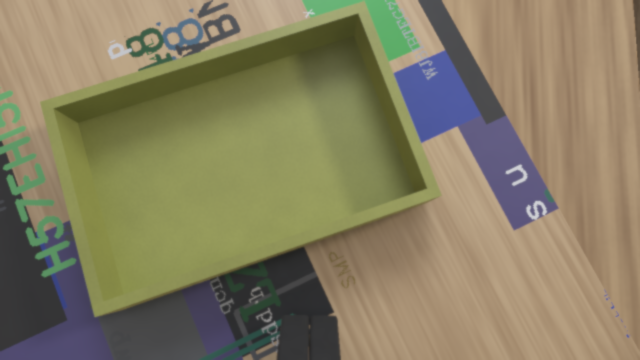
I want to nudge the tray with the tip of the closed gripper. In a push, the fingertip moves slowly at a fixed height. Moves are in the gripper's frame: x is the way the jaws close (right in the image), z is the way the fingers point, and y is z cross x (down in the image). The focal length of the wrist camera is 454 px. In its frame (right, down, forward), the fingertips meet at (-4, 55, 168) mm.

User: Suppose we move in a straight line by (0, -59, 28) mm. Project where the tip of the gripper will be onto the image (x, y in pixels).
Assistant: (312, 157)

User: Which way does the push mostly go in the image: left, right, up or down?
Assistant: up

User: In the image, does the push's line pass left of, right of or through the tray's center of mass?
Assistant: Right of it

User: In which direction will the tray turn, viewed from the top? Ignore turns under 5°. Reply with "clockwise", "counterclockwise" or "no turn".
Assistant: counterclockwise

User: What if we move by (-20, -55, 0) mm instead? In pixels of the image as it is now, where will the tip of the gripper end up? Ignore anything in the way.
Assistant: (251, 183)
